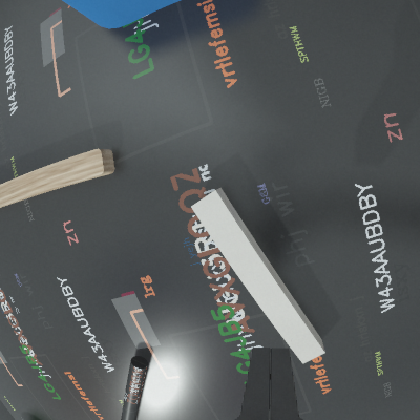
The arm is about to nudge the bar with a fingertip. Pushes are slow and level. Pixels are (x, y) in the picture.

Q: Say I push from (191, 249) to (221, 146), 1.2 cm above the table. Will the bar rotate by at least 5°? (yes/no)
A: yes
